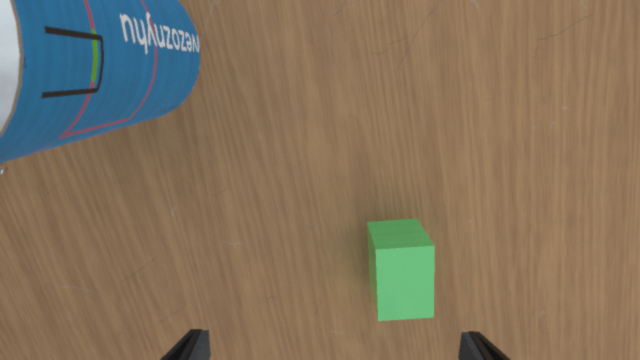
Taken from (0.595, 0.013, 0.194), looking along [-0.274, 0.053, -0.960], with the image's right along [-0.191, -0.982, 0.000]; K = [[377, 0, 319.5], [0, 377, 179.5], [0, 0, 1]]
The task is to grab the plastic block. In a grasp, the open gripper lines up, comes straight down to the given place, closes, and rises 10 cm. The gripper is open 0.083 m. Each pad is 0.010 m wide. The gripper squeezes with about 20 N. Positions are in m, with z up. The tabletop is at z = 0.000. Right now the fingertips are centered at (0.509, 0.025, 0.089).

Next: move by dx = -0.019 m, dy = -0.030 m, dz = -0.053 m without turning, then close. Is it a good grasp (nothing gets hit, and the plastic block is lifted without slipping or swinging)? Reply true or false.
false

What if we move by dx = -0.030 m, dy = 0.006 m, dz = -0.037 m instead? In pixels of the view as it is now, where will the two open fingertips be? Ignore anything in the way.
(238, 341) and (422, 343)

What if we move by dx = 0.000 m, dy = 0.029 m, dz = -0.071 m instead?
(193, 256) and (354, 258)

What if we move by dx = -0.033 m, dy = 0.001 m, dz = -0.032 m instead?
(249, 355) and (438, 357)

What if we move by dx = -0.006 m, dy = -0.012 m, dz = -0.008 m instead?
(252, 335) and (485, 338)

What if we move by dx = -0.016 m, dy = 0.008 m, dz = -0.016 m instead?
(212, 350) and (427, 352)

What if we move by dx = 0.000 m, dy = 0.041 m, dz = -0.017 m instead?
(119, 328) and (336, 330)

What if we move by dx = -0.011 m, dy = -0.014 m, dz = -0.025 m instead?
(268, 315) and (474, 317)
